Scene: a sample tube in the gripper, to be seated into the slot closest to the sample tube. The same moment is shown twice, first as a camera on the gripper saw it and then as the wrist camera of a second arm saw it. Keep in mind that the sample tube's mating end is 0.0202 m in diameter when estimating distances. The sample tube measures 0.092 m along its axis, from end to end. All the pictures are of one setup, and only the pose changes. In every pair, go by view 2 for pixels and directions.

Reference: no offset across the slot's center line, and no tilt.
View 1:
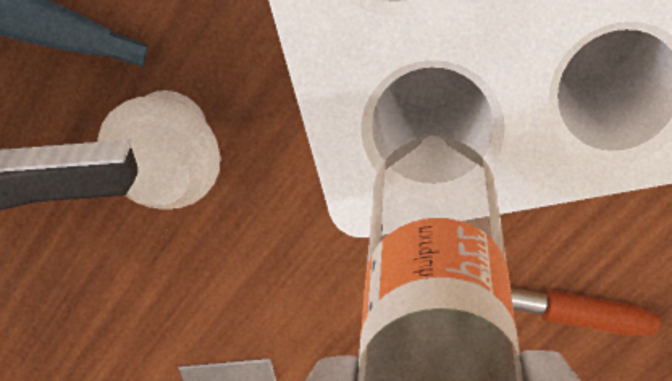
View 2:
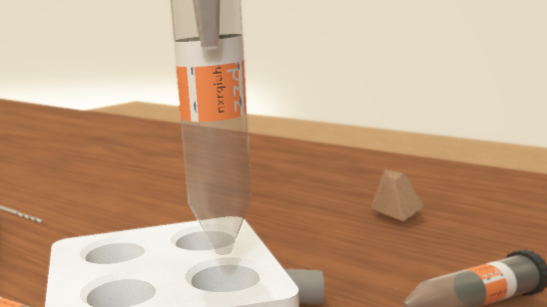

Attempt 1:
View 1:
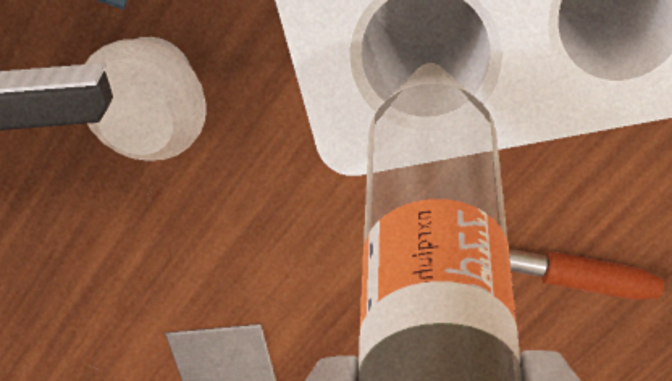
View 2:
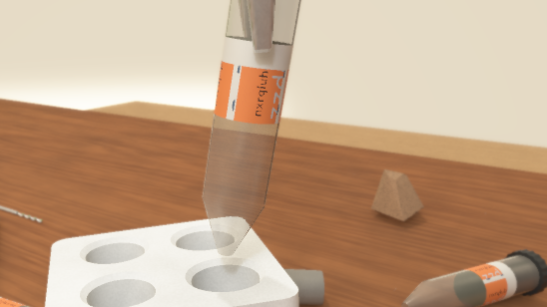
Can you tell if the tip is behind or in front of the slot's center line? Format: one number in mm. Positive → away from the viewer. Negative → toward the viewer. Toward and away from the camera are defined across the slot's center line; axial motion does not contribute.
+0.7
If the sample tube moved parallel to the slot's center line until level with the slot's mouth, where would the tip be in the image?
(226,272)
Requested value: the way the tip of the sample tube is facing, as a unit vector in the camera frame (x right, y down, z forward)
[-0.12, 0.94, 0.32]
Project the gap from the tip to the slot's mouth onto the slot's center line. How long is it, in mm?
7.2 mm
